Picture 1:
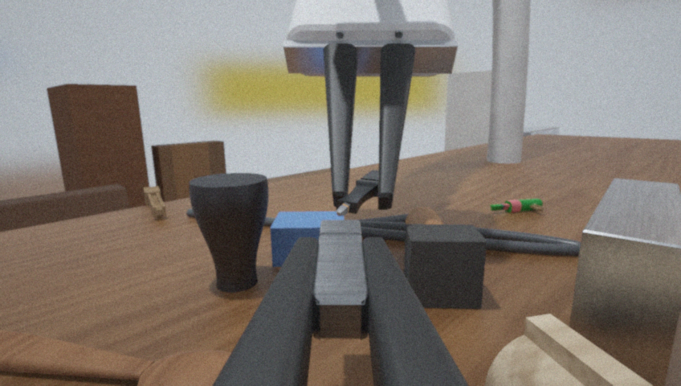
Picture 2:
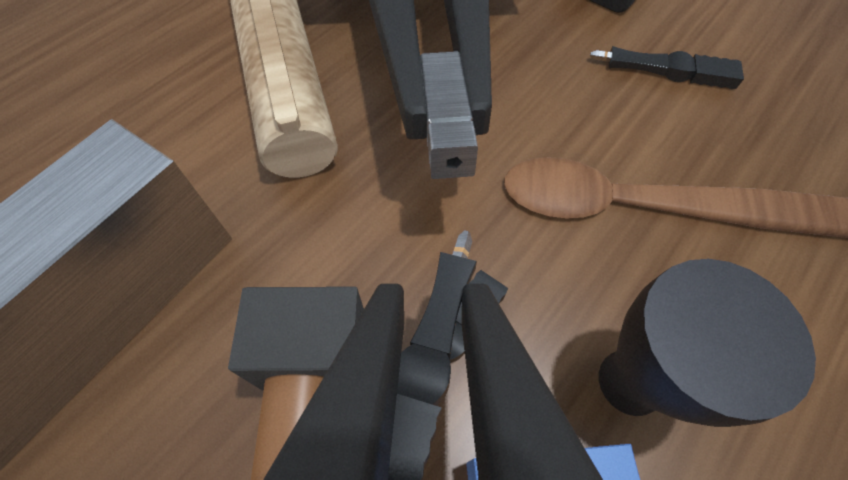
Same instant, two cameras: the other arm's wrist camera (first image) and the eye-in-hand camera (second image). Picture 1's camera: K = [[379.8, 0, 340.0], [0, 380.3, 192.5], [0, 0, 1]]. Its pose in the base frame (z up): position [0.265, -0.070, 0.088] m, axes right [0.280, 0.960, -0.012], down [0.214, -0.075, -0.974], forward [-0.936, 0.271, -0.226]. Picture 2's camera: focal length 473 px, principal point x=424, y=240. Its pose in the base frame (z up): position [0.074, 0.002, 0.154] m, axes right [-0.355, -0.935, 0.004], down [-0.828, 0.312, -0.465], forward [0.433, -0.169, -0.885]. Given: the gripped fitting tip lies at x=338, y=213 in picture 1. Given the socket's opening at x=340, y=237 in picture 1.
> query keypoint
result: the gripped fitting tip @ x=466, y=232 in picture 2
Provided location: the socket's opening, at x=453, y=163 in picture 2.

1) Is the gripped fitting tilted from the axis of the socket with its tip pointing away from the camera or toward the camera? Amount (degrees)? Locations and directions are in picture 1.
toward, 1 degree

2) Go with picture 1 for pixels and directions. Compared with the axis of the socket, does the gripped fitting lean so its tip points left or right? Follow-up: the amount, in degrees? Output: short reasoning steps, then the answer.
Tip at x=338, y=213
50 mm back along its center line: x=374, y=182
If it were straight, that would be at x=338, y=178
The difference has a component of 35.4 px right
At about 1.93 px/mm, that's 35.4 / 1.93 = 18.3 mm
Its back end leans asin(18.3 / 50) = 21° that way, so its tip points left
Answer: left, 21 degrees

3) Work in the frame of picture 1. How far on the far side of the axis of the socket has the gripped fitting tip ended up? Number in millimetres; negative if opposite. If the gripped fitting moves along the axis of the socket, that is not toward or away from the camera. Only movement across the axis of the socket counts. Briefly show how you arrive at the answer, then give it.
Picture 1: tip at x=338, y=213, socket at x=340, y=237
Picture 2: tip at x=466, y=232, socket at x=453, y=163
Let g be the gap along the axis, d the offset away from picture 1's camera, and s the offset to the right in picture 1
s ≈ -0.8 mm
In picture 1 it looks 9.3 mm out along the axis: 0.43 g - 0.9 d - 0.01 s = 9.3
In picture 2 it looks 18.2 mm out along the axis: 0.74 g + 0.66 d - 0.09 s = 18.2
Solving: g = 23.6 mm, d = 1.0 mm
Answer: 1.0

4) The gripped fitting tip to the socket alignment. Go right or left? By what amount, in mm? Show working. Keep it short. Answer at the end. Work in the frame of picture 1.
Tip at x=338, y=213, socket at x=340, y=237
Gap along the axis ≈ 23.6 mm
Pushed straight in, it lands at x=338, y=240
Its miss has a component of 2.3 px left
Scale that way ≈ 2.95 px/mm
Offset = 2.3 / 2.95 = 0.8 mm
Answer: right, 0.8 mm

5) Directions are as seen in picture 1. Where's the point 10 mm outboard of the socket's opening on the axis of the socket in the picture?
x=340, y=225

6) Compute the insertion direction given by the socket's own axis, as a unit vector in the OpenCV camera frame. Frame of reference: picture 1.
[0.00, 0.32, -0.95]

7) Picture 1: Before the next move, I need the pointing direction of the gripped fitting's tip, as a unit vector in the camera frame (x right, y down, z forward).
[-0.37, 0.27, -0.89]

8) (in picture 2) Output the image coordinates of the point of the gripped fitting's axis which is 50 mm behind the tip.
x=407, y=426

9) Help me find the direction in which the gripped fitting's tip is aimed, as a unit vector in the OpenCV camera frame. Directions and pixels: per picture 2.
[0.29, -0.81, 0.50]

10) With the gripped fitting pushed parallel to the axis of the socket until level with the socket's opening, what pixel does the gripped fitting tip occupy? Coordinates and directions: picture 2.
x=456, y=165

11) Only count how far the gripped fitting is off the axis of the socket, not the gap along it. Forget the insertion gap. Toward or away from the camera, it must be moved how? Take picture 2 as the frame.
Toward the camera

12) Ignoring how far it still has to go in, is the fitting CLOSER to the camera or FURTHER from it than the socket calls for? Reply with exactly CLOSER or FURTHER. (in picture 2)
FURTHER
